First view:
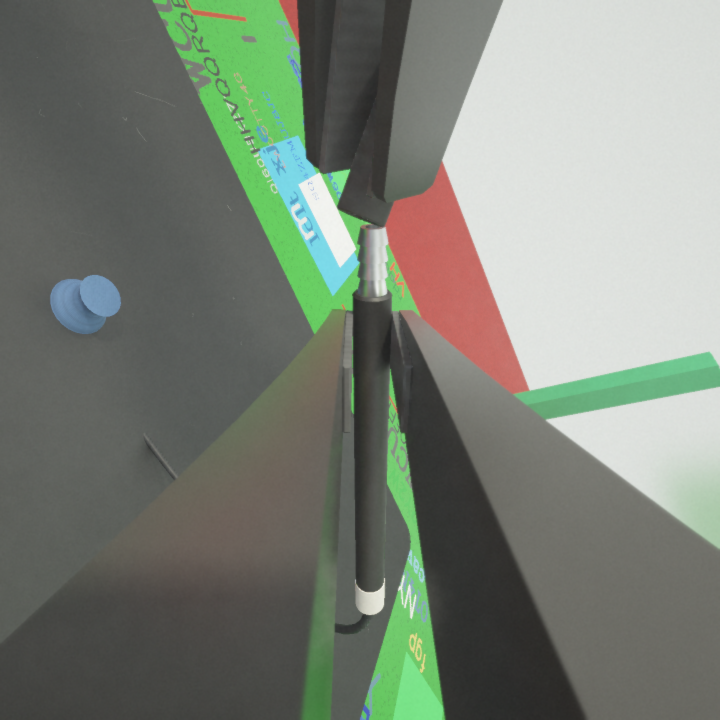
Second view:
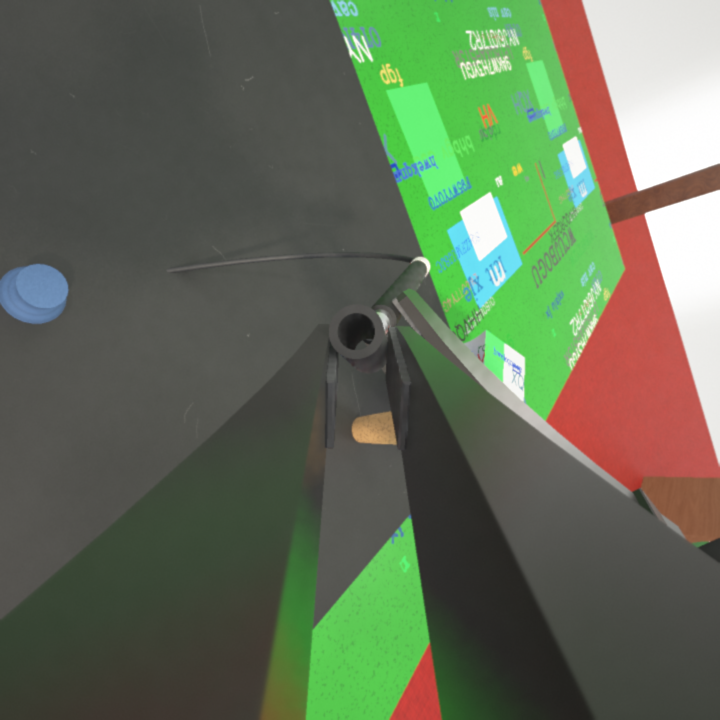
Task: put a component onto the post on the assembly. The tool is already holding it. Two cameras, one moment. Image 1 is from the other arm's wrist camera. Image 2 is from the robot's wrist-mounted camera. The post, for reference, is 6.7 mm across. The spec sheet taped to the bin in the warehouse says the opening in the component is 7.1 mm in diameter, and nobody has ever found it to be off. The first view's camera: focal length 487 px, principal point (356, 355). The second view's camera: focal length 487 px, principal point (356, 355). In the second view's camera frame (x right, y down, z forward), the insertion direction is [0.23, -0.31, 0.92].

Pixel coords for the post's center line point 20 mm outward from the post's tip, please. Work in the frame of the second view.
(351, 359)

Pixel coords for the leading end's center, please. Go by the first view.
(360, 218)

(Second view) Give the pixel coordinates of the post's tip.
(370, 334)

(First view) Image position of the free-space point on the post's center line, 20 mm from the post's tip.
(373, 120)

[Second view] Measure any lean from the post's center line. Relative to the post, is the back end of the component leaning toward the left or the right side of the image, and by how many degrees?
Toward the right side, 6 degrees

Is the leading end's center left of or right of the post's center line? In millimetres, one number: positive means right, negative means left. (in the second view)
0.1

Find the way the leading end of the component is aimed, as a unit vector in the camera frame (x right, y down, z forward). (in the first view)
[-0.36, 0.91, 0.20]

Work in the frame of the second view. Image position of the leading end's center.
(368, 352)

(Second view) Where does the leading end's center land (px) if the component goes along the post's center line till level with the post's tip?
(370, 349)

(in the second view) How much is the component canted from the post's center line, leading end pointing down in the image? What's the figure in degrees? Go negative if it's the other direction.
25

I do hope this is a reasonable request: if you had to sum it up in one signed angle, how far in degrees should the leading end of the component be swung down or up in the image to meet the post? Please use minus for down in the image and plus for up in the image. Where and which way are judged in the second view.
+25°

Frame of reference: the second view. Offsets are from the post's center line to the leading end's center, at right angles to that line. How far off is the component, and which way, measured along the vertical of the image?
4.1 mm toward the bottom

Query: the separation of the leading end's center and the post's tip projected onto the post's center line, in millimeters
2.4 mm

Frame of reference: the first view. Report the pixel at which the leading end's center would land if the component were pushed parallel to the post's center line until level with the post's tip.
(360, 230)

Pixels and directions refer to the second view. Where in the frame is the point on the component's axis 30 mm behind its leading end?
(357, 333)

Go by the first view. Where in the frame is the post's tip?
(372, 226)

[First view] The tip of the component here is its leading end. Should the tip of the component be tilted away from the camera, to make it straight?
Yes

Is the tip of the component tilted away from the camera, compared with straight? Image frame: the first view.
No
